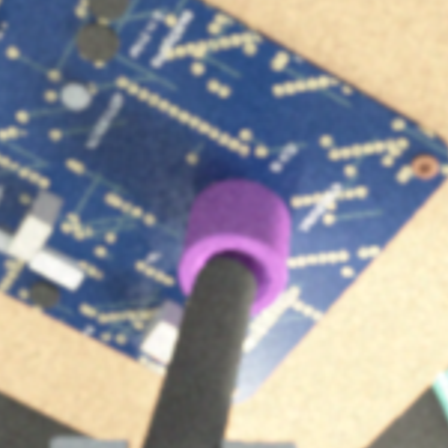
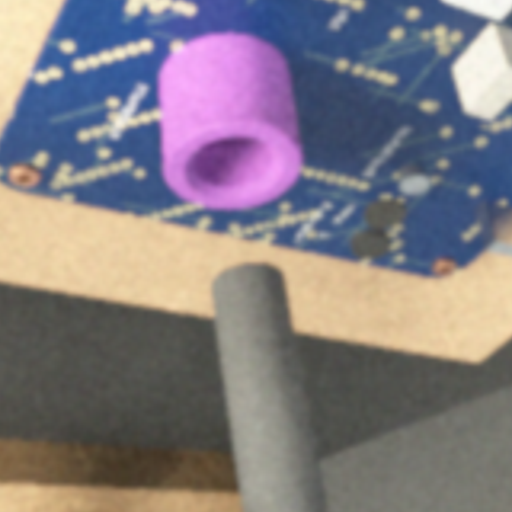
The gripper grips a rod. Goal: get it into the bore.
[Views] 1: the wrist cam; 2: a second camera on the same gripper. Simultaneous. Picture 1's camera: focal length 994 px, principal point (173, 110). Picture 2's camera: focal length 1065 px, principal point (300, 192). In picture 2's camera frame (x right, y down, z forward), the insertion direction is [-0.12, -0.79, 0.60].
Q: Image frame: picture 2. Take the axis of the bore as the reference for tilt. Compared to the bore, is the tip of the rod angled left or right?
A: Left.

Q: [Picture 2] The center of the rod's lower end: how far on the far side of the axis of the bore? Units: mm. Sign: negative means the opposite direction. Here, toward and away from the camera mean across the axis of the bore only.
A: +8.6

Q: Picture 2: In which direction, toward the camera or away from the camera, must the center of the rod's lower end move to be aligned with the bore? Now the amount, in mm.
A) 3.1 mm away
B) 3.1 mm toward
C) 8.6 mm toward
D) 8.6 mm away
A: C

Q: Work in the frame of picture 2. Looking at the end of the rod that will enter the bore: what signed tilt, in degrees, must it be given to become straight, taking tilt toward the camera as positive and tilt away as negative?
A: -6.8°

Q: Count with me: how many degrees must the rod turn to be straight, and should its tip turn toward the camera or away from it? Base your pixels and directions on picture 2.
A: 6.8 degrees, away from the camera.
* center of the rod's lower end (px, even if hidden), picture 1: (225, 284)
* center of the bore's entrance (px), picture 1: (231, 278)
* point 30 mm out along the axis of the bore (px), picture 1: (213, 411)
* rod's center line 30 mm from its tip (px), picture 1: (192, 411)
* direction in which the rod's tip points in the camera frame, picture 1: [0.19, -0.39, 0.90]
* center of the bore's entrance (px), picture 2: (234, 169)
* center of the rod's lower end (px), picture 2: (247, 278)
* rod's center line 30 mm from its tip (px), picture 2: (284, 501)
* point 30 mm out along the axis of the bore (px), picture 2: (256, 368)
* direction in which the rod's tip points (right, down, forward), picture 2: [-0.17, -0.85, 0.50]
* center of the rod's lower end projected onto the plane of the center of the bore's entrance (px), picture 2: (239, 207)
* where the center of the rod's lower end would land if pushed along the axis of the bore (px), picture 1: (231, 237)
